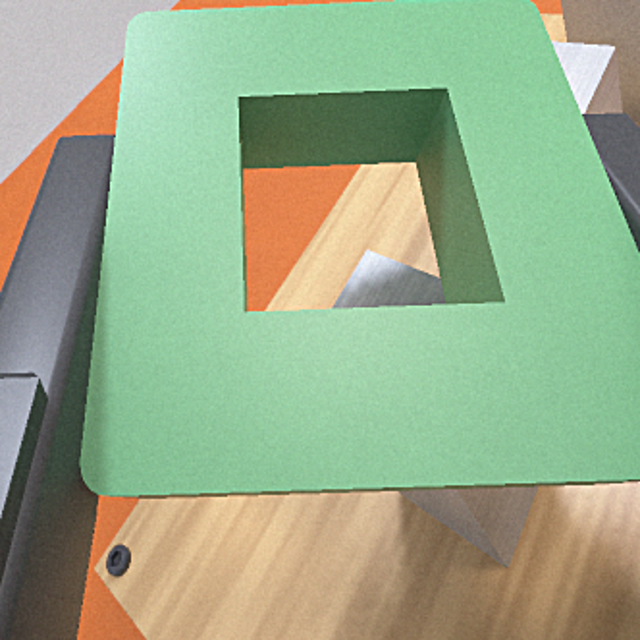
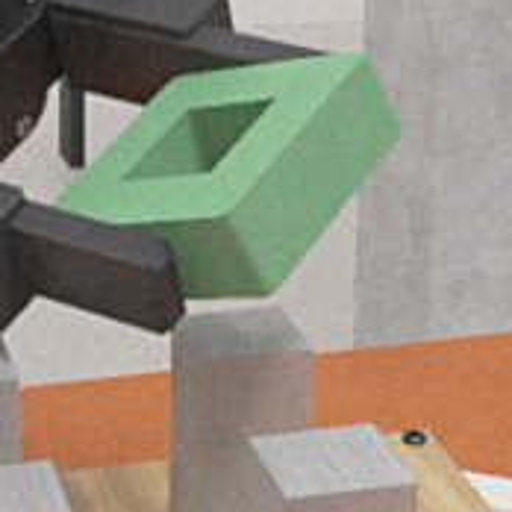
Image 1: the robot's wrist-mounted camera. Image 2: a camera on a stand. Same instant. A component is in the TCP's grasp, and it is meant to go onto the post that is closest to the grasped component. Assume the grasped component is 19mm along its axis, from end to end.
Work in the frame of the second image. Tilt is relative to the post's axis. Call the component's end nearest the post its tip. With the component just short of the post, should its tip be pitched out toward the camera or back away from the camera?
Out toward the camera
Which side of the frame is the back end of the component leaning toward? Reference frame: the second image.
Left
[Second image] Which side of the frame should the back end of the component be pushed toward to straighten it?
Right
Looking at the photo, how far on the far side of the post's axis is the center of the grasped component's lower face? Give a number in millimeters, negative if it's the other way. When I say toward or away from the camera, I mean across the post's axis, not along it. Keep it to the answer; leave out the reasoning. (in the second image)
+0.8
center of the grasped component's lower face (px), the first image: (339, 249)
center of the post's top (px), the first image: (393, 334)
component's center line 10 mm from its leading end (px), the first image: (347, 220)
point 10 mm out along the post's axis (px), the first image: (374, 301)
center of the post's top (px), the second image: (240, 332)
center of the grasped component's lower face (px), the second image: (240, 216)
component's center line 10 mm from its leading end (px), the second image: (218, 177)
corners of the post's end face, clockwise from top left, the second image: (170, 316), (279, 306), (313, 348), (198, 360)
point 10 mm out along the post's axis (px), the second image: (241, 287)
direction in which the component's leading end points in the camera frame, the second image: [0.43, 0.82, 0.37]
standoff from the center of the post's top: 25.3 mm
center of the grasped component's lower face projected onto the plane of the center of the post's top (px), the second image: (238, 330)
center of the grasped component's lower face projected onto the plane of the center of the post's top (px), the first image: (392, 339)
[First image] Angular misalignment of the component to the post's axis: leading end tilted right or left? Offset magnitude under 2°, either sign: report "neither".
left
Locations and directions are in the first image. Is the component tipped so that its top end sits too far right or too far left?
right
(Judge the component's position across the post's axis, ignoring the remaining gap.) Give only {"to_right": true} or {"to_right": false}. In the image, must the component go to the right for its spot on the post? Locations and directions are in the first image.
{"to_right": true}
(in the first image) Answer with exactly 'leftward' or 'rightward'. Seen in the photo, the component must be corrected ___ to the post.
rightward
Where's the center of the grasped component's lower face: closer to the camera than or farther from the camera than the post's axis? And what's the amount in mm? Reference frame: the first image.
0.6 mm closer
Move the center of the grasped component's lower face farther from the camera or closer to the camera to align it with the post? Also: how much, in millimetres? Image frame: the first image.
0.6 mm farther
